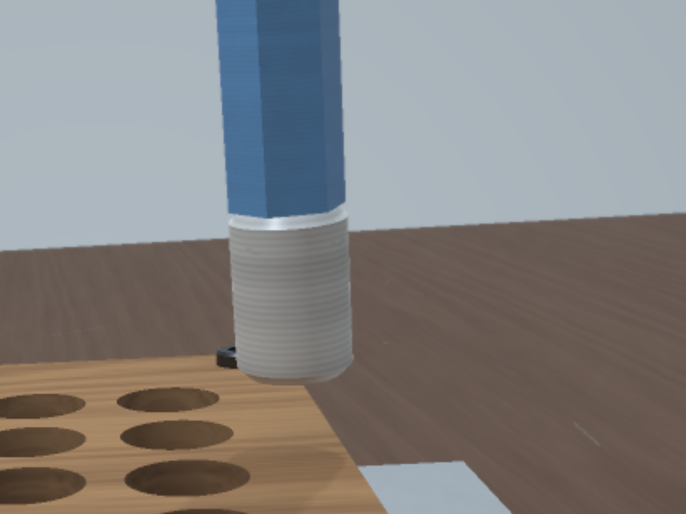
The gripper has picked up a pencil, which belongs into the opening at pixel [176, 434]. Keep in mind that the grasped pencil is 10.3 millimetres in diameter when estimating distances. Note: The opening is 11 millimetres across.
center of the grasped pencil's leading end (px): (294, 372)
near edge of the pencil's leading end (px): (297, 385)
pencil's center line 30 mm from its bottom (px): (278, 28)
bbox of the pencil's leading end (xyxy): [248, 359, 341, 385]
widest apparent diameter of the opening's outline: 113 px
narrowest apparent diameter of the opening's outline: 30 px
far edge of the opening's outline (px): (178, 420)
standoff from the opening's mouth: 7.3 mm
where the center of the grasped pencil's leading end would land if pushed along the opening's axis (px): (295, 450)
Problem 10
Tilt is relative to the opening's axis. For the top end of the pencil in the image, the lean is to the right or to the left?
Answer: left
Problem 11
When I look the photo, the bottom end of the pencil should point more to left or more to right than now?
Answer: left
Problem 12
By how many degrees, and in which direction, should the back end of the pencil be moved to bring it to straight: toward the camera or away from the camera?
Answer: 3°, away from the camera
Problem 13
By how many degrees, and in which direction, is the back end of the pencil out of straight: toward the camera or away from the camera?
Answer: 3°, toward the camera
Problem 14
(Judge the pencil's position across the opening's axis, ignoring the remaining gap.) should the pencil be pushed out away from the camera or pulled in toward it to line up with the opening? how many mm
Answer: pushed out away from the camera, 6.4 mm
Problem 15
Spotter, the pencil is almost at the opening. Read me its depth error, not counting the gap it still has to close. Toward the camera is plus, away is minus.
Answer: +6.4 mm
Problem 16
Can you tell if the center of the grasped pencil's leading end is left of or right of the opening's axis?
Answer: right
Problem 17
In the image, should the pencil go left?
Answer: Yes
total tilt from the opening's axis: 4°
